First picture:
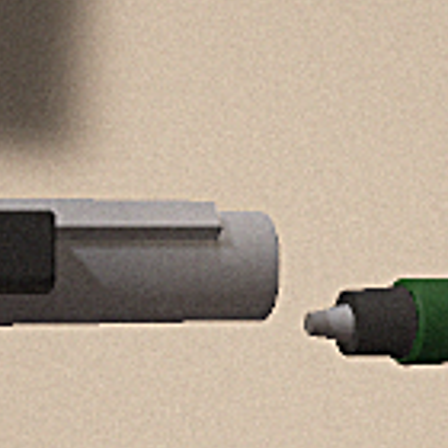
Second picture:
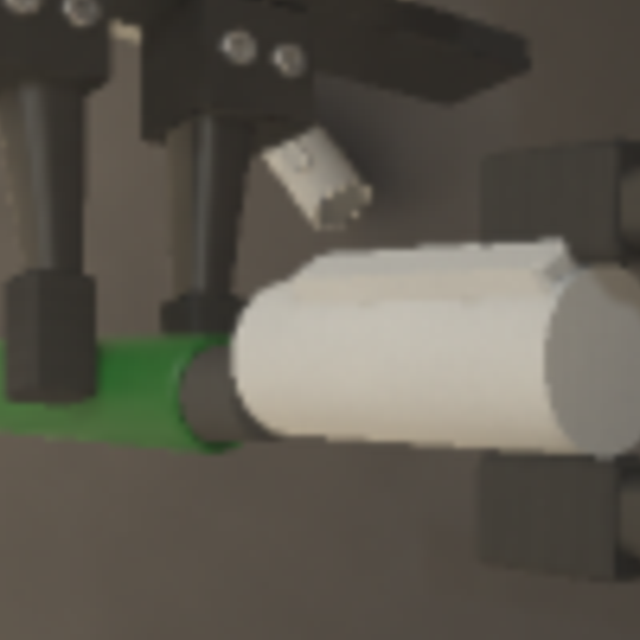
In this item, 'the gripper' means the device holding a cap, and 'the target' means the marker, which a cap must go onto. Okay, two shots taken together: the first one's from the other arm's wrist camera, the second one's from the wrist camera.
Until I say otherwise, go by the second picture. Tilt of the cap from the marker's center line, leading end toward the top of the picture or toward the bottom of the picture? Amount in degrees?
0°
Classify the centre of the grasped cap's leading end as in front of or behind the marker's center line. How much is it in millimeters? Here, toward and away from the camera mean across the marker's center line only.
In front, 8 mm
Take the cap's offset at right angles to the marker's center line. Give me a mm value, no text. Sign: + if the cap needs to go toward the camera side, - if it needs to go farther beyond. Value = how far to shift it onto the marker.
-8
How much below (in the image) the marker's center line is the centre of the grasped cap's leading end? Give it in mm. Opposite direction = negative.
-4
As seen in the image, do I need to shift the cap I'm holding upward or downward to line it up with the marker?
downward
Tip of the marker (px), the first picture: [308, 324]
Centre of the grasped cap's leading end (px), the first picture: [263, 266]
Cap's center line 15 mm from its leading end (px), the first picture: [152, 266]
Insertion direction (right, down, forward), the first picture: [0.94, -0.02, 0.33]
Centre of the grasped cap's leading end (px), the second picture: [292, 357]
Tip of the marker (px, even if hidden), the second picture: [303, 398]
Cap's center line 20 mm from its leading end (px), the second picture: [437, 358]
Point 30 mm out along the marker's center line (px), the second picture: [516, 407]
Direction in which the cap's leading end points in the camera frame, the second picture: [-0.53, -0.02, 0.85]
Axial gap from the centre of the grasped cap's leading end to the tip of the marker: 8 mm
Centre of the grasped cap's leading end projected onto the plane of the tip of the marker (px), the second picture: [244, 356]
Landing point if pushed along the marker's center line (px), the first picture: [316, 266]
